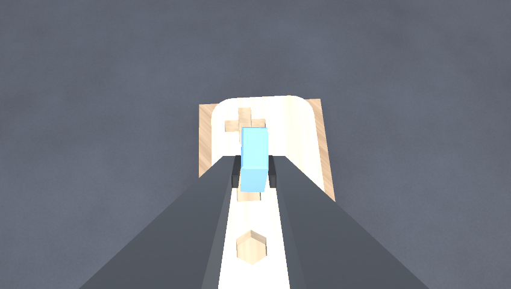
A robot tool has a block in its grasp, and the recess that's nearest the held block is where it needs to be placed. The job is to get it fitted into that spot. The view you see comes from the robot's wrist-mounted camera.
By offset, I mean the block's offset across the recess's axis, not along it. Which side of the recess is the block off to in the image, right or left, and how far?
Right, 1.9 mm

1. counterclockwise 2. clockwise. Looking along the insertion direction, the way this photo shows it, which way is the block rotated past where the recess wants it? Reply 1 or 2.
2

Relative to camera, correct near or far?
Near

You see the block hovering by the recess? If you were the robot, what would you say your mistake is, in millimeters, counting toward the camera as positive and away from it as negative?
-0.7 mm

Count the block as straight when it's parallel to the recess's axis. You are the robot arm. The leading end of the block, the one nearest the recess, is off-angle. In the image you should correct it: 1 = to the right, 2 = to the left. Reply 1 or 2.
1
